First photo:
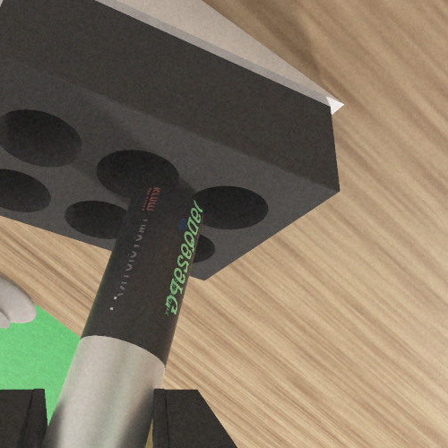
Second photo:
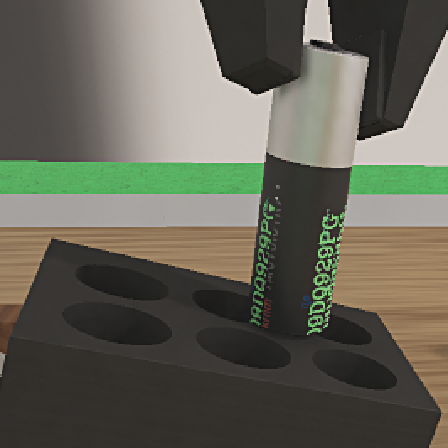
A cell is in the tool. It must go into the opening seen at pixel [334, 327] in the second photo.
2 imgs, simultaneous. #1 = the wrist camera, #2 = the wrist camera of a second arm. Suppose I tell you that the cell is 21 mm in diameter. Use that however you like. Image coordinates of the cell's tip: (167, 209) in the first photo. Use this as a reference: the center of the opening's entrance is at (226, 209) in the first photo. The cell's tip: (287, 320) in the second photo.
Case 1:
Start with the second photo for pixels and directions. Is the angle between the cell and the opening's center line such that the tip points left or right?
right
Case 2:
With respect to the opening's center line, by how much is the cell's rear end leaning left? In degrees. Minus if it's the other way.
+9
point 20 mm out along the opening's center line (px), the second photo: (356, 261)
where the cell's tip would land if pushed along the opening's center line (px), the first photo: (167, 204)
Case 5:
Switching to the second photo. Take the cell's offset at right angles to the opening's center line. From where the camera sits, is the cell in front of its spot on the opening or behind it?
in front
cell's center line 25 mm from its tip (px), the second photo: (300, 230)
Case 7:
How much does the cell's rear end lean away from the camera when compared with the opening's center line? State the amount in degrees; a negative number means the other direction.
-4
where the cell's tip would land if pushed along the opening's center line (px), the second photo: (286, 326)
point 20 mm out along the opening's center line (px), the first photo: (225, 274)
